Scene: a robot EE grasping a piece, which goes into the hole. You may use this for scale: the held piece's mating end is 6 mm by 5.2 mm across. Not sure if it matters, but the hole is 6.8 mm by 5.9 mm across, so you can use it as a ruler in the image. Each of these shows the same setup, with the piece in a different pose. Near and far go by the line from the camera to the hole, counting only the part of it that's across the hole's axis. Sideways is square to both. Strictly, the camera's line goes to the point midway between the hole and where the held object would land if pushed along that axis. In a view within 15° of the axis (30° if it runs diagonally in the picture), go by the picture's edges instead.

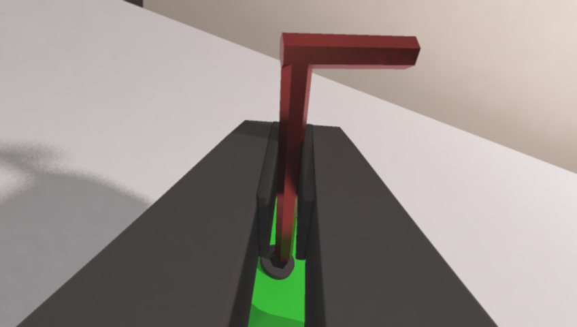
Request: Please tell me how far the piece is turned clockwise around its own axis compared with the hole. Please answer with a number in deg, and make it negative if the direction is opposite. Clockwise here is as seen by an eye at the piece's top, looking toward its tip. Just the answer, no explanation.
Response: -12
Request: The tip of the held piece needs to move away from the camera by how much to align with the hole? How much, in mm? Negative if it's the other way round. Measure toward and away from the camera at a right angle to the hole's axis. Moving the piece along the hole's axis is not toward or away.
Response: -1.4
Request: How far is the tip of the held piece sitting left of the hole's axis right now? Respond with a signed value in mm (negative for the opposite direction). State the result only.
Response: -0.6
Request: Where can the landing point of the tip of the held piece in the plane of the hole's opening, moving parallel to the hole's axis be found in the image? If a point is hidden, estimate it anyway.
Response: x=281, y=257
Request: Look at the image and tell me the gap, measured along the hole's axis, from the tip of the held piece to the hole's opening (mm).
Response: 1.8 mm

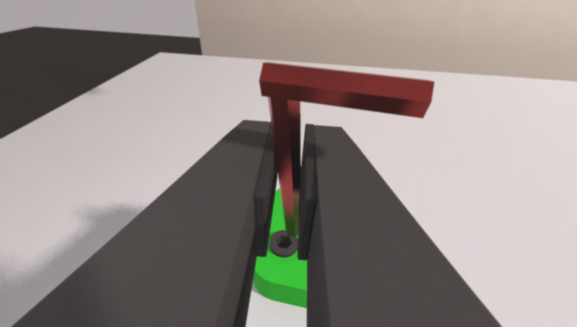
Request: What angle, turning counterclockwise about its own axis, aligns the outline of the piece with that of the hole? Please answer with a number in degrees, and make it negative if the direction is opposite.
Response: +4
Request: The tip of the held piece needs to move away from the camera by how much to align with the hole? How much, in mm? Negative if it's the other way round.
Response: +2.8
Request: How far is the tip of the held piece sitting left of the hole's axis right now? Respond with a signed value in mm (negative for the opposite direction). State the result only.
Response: -3.1
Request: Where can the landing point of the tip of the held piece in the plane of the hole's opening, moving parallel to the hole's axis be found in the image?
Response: x=291, y=248
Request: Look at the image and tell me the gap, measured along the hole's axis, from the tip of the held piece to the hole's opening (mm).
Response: 11.2 mm

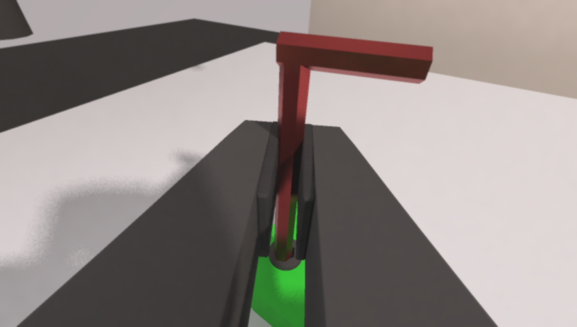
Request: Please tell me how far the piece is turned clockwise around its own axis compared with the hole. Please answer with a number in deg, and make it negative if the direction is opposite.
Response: -22
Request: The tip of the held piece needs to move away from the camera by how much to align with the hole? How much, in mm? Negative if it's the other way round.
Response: +1.9
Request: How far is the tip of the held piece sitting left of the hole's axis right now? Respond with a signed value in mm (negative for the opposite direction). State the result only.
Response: +1.0
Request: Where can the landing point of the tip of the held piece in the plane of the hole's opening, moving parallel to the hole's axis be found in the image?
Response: x=282, y=256
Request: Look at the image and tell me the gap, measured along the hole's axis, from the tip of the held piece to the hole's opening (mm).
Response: 0.8 mm

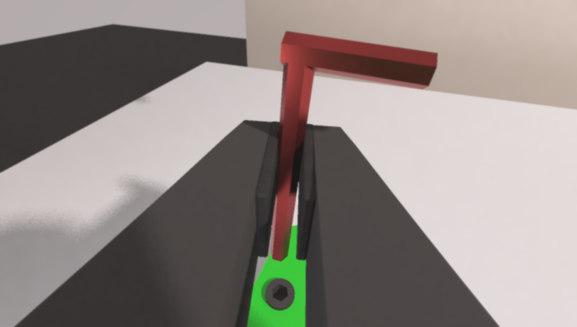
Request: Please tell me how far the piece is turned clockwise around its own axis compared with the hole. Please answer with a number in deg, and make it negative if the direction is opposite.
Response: -7
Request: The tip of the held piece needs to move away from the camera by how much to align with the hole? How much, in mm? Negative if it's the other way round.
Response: -0.2
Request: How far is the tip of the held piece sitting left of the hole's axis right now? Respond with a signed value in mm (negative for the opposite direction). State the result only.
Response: +1.2
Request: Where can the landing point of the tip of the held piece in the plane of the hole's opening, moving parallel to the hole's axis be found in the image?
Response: x=277, y=291
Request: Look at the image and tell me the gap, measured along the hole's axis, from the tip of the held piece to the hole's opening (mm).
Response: 25.2 mm

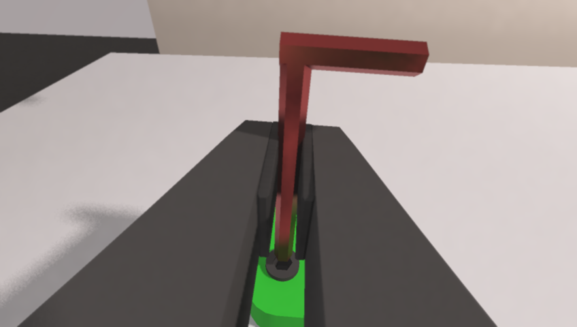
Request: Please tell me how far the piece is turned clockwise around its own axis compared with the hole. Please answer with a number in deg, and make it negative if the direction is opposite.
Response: 0
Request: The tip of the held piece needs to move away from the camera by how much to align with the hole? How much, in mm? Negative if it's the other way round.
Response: 0.0
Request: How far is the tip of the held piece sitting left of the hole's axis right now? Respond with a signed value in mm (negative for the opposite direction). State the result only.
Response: 0.0
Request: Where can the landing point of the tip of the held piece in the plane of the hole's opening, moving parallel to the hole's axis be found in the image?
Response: x=282, y=261
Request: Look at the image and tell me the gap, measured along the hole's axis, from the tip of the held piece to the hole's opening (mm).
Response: 4.2 mm

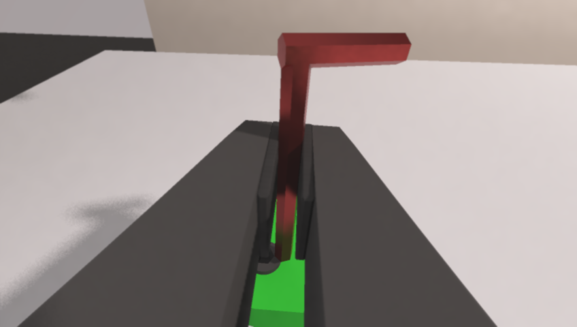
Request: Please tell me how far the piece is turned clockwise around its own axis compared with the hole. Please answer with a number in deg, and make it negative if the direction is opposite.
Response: -20
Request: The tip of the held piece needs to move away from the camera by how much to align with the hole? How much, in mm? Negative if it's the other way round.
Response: +0.9
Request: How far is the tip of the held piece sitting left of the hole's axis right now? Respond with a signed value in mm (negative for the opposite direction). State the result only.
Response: -6.4
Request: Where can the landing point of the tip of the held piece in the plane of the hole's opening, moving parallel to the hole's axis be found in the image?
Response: x=283, y=257
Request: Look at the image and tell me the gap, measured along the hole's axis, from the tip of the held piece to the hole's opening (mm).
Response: 1.7 mm

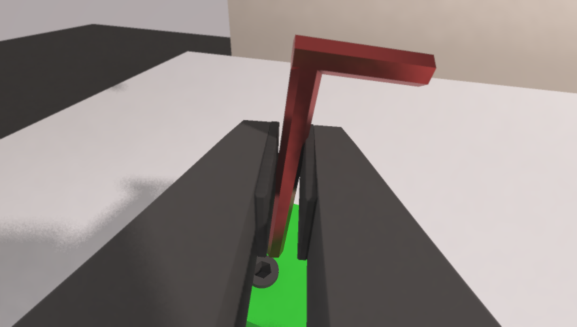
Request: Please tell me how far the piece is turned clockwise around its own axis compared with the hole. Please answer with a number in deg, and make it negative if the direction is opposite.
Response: -20
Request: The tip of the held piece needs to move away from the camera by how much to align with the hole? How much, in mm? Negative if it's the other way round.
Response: -0.6
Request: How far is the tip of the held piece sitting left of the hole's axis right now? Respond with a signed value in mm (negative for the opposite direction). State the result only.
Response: -3.9
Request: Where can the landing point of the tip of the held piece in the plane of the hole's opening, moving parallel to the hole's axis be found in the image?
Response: x=273, y=267
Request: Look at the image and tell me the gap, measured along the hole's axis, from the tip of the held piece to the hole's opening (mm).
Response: 10.1 mm

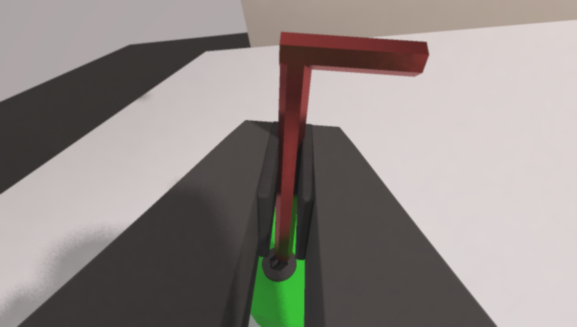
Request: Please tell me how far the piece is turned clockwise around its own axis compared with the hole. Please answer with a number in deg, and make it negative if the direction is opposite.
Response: -18
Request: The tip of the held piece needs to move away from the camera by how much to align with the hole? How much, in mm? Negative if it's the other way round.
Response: -0.4
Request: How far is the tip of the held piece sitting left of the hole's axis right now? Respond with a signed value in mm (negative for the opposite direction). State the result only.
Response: -2.0
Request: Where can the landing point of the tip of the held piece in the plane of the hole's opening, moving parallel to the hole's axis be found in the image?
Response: x=284, y=258
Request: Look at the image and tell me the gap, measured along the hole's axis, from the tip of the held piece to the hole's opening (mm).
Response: 2.4 mm
